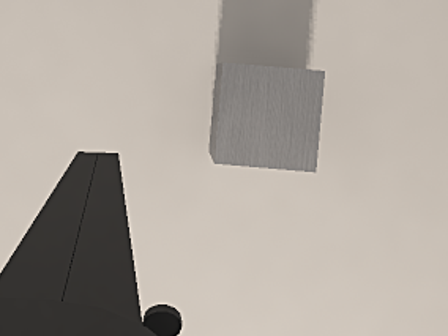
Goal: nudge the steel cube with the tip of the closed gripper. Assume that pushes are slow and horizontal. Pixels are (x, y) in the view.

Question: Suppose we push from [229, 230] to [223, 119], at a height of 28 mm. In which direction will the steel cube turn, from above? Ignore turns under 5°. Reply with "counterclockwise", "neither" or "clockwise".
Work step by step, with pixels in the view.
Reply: In the view, it goes mostly up.
The center of mass is at [262, 114].
The push's line passes left of the center of mass.
Pushing up, left of the center of mass, turns it clockwise.
Answer: clockwise
